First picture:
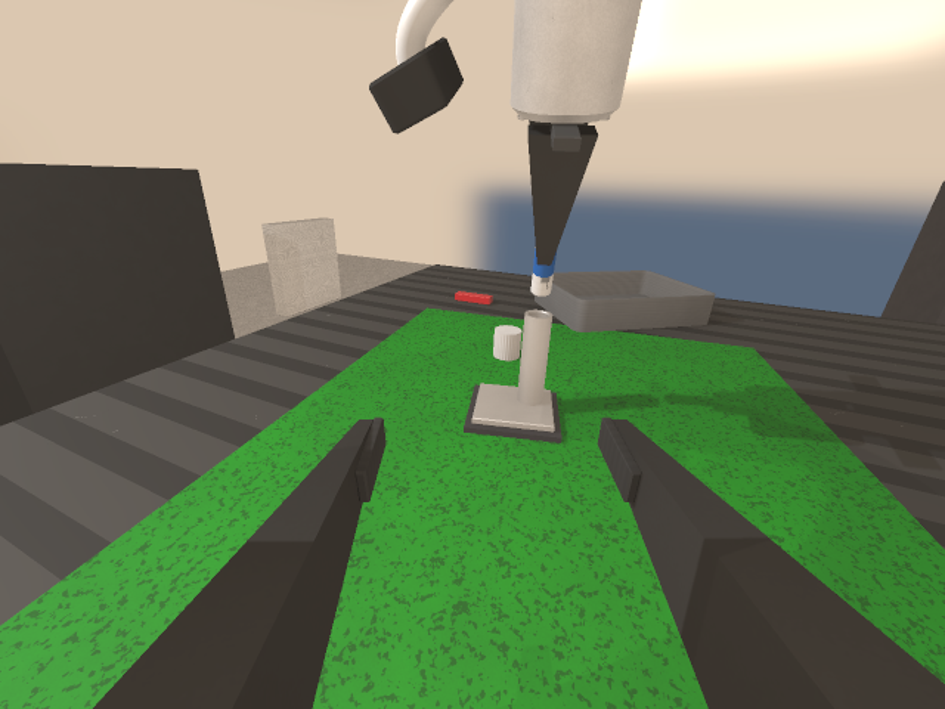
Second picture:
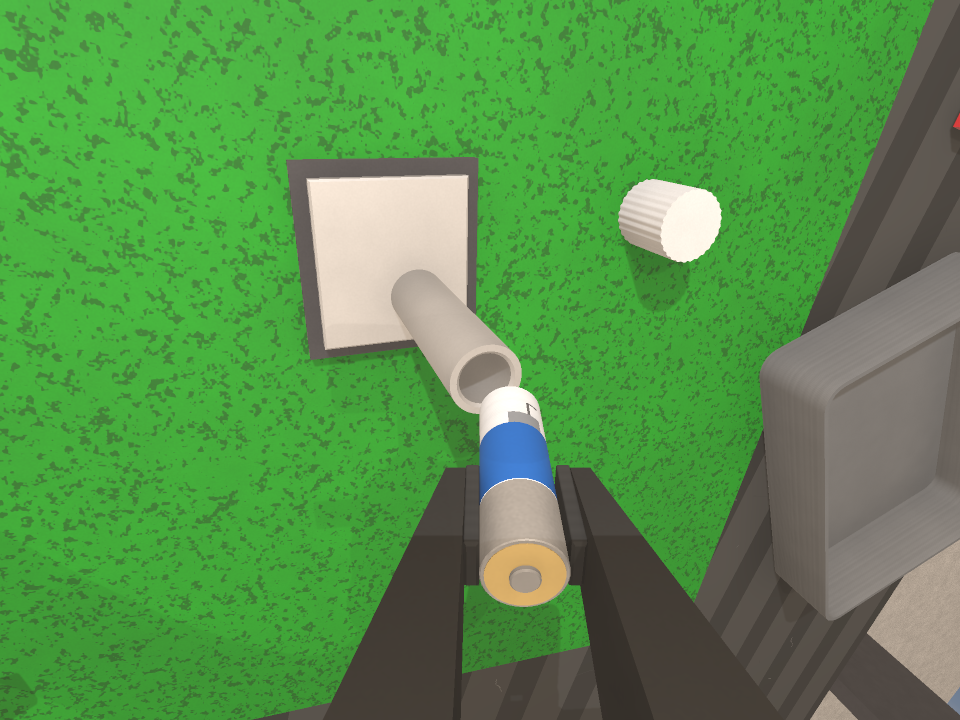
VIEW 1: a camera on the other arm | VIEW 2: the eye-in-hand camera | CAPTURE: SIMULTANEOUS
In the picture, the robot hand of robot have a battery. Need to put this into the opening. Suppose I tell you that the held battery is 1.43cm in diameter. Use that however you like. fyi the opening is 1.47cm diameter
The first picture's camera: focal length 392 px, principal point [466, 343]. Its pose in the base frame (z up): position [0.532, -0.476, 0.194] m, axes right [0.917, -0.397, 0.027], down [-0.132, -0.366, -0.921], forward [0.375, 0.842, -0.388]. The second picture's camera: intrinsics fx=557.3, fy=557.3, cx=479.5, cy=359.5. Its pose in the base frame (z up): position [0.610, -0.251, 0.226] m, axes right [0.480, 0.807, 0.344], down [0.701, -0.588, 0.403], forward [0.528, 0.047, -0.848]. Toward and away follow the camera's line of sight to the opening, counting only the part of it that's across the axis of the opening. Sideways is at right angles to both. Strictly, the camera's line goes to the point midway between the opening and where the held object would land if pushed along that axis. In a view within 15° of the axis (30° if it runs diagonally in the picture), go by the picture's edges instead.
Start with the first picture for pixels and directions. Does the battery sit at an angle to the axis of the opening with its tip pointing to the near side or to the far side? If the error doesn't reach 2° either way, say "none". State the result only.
far side
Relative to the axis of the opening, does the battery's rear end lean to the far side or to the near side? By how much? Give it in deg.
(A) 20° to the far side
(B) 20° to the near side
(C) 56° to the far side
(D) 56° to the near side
B
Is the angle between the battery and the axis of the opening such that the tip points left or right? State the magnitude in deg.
1° left
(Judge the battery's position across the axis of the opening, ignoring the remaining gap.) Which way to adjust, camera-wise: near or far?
Far.
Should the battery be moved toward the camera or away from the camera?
away from the camera
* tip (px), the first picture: [540, 291]
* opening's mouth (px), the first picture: [538, 314]
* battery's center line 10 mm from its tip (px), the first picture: [542, 279]
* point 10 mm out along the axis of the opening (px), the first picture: [540, 300]
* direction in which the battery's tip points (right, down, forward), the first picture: [0.03, 0.73, 0.68]
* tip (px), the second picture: [509, 412]
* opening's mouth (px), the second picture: [486, 380]
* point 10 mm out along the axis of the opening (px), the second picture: [500, 397]
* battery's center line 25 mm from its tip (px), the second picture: [515, 477]
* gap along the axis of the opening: 17.6 mm
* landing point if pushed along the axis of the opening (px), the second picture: [483, 379]
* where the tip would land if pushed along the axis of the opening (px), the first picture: [538, 314]
